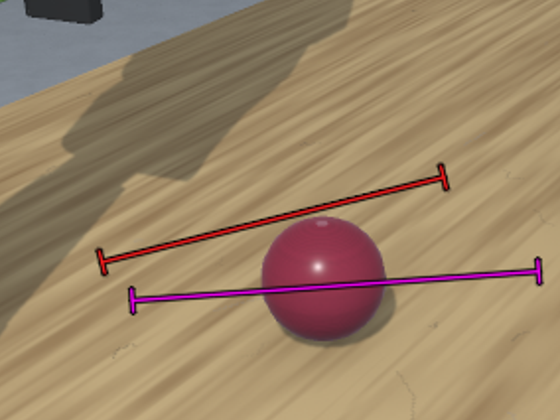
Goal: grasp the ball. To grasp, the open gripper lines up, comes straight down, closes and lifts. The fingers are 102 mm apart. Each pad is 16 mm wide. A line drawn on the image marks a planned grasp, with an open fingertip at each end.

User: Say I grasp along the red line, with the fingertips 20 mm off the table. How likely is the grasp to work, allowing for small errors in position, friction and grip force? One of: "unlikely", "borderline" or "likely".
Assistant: unlikely
